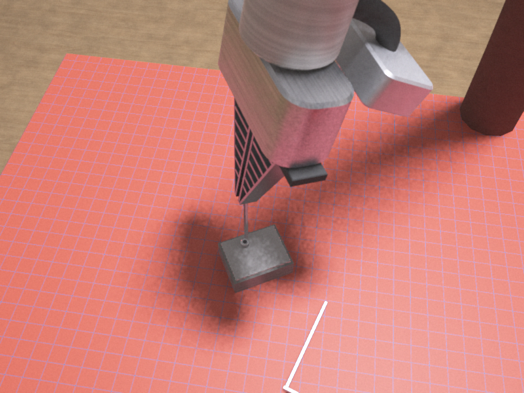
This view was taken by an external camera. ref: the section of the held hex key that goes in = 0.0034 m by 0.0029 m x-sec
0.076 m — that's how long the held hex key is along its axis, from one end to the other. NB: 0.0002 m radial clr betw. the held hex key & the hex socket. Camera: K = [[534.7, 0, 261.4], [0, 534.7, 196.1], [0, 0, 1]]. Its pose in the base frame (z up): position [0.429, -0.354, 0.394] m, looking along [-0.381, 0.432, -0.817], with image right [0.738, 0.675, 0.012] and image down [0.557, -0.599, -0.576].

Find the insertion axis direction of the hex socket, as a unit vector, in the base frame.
[0.00, 0.00, -1.00]
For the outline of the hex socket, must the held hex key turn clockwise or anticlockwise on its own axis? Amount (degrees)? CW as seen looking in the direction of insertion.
Can't tell exactly from this view: somewhere between 18 degrees clockwise and 46 degrees anticlockwise. A closer look or another angle would help.
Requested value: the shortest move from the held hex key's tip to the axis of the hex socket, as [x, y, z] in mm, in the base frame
[0.4, -2.3, 0.0]
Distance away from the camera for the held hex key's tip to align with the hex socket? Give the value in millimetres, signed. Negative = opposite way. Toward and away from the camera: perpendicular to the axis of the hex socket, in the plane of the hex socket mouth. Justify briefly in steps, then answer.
Leading end at [246, 236], hex socket at [244, 241]
Gap along the axis ≈ 4.0 mm
Pushed straight in, it lands at [246, 239]
Its miss has a component of 2.1 px further from the camera
Scale that way ≈ 1.08 px/mm
Offset = 2.1 / 1.08 = 1.9 mm
Answer: -1.9
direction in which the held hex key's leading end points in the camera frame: [-0.01, 0.59, 0.80]
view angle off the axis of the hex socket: 30 degrees
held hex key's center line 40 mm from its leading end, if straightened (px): [245, 209]
